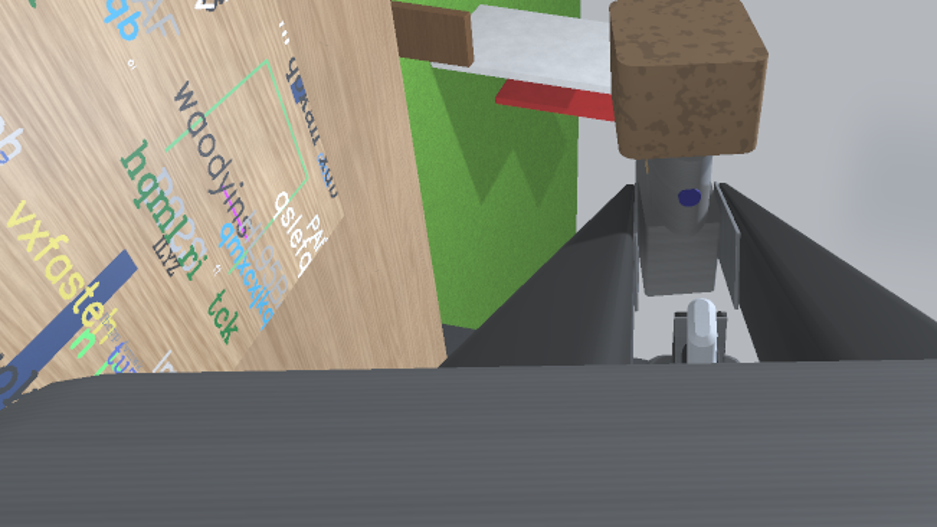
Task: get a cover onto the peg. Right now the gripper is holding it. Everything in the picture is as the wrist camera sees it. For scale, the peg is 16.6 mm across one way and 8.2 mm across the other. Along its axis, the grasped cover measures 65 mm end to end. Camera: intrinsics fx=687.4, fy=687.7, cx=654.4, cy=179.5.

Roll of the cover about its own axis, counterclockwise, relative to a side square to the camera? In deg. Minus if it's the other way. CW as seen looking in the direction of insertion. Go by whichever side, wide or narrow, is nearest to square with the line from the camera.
10

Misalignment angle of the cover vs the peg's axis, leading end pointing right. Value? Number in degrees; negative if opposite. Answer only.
-3

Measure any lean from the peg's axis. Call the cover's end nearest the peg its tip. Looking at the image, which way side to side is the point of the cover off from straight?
Left

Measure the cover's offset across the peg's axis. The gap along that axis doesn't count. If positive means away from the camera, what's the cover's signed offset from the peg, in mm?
+3.1 mm

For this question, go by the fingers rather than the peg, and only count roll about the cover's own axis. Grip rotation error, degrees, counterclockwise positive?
+6°

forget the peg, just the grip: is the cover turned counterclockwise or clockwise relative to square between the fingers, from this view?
counterclockwise

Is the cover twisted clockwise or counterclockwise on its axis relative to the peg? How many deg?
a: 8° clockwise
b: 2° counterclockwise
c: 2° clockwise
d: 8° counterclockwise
d

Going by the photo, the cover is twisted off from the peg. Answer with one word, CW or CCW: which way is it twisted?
CCW

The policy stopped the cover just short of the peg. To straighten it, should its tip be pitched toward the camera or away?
Its tip should be pitched away from the camera.
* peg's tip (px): [702, 317]
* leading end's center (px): [673, 258]
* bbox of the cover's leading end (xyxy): [634, 223, 715, 297]
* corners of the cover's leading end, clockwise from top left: [634, 227], [698, 223], [715, 292], [644, 297]
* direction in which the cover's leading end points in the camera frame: [-0.02, 0.79, 0.61]
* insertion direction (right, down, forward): [0.03, 0.73, 0.69]
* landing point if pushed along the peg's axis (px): [674, 308]
